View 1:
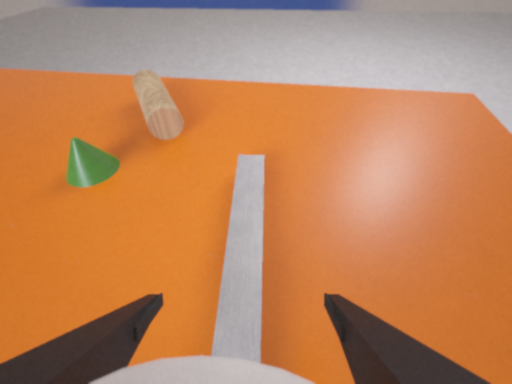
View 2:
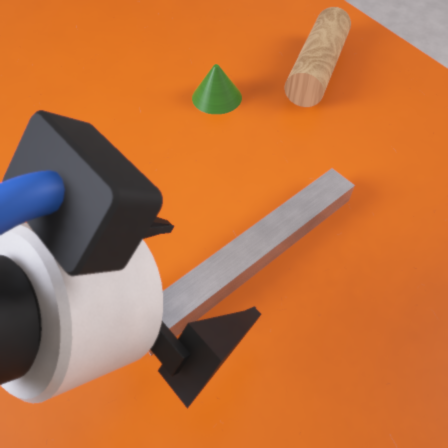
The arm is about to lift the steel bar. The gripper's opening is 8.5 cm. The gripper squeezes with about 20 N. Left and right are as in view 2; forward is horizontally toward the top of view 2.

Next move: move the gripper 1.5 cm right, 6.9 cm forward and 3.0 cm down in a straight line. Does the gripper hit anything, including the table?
Yes
